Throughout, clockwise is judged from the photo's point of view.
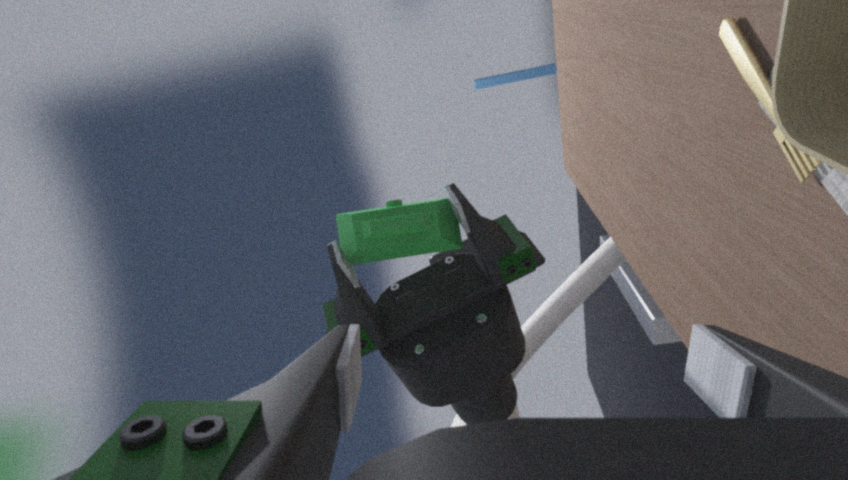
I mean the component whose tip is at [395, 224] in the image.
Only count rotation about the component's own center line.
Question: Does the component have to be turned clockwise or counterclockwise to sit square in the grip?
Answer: Counterclockwise

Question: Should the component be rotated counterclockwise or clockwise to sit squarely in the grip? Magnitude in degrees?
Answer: Counterclockwise, 18°
